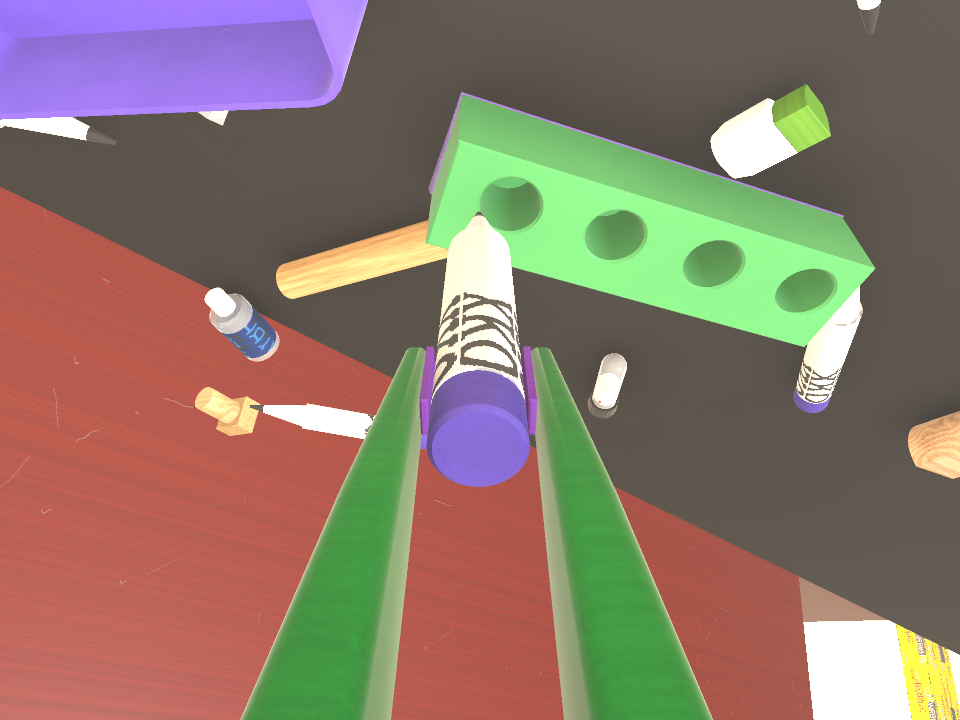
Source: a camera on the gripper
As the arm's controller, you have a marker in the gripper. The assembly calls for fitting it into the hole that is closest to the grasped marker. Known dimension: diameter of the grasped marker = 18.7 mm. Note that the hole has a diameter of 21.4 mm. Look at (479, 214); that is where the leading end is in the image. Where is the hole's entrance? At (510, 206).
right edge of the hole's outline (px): (540, 206)
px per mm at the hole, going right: 2.9
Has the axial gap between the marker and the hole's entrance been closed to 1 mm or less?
yes
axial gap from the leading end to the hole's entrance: 0.4 mm
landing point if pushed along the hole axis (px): (479, 213)
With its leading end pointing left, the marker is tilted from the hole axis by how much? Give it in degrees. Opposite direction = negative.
+1
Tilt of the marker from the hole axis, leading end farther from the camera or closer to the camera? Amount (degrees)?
farther, 14°
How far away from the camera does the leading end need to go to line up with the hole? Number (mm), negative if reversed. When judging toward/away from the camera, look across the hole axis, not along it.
-2.8
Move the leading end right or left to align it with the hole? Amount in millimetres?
right, 10.8 mm
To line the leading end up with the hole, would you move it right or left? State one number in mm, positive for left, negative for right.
-10.8
